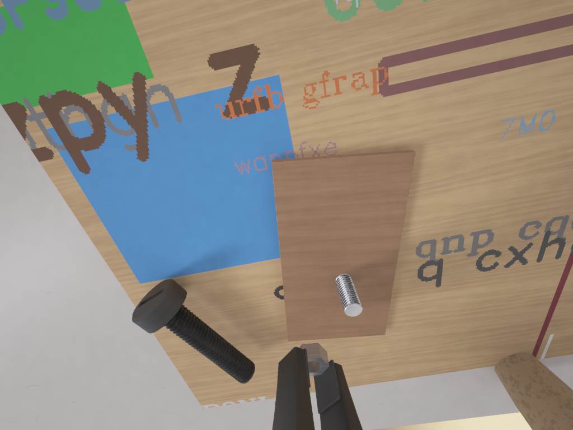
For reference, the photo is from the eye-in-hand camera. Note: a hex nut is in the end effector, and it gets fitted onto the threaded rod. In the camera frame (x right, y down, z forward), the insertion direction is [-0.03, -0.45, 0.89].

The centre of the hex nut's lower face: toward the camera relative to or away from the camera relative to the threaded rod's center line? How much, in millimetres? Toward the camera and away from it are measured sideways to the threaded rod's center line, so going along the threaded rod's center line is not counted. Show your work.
Leading end at (310, 352), threaded rod at (353, 310)
Gap along the axis ≈ 1.9 mm
Pushed straight on, it lands at (310, 348)
Its miss has a component of 29.4 px away from the camera
Scale that way ≈ 1.53 px/mm
Offset = 29.4 / 1.53 = 19.2 mm
Final answer: away, 19.2 mm
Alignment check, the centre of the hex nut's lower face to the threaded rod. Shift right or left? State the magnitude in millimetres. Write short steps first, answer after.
Leading end at (310, 352), threaded rod at (353, 310)
Gap along the axis ≈ 1.9 mm
Pushed straight on, it lands at (310, 348)
Its miss has a component of 50.3 px left
Scale that way ≈ 2.27 px/mm
Offset = 50.3 / 2.27 = 22.2 mm
Final answer: right, 22.2 mm
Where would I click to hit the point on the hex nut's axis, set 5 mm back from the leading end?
(311, 362)
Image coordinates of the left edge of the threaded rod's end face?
(344, 312)
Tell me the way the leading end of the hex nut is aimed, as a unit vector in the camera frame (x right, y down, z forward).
[-0.02, -0.47, 0.88]
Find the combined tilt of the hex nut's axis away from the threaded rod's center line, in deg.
1°
